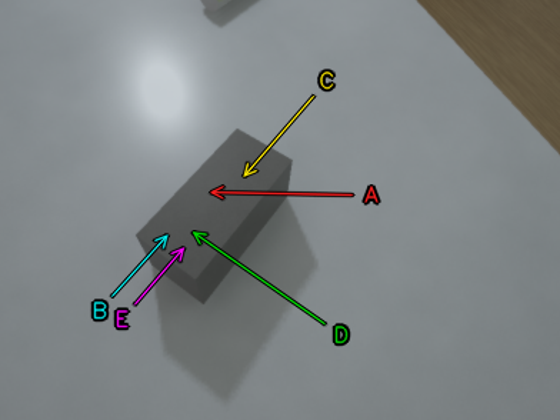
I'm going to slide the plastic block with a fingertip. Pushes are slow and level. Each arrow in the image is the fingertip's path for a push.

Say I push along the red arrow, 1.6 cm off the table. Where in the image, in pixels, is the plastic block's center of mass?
(220, 213)

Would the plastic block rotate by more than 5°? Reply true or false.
true
